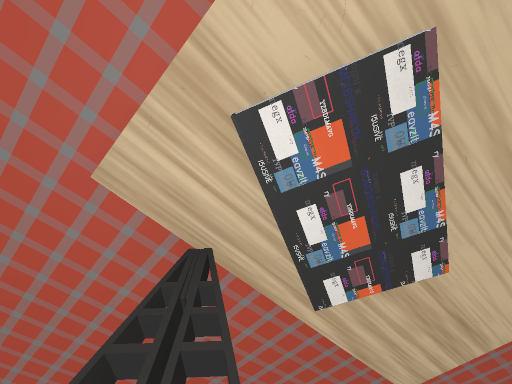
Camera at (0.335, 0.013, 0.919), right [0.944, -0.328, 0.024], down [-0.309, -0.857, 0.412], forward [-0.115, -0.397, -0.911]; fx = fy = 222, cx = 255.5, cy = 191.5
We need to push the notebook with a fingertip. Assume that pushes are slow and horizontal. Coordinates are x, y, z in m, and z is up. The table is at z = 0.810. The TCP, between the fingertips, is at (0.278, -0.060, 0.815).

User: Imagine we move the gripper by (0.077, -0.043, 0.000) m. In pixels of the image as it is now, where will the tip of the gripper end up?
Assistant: (344, 272)

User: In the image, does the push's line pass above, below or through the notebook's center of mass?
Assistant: Below it

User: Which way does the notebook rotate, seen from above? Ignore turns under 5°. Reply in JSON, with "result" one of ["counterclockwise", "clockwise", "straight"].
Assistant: {"result": "counterclockwise"}
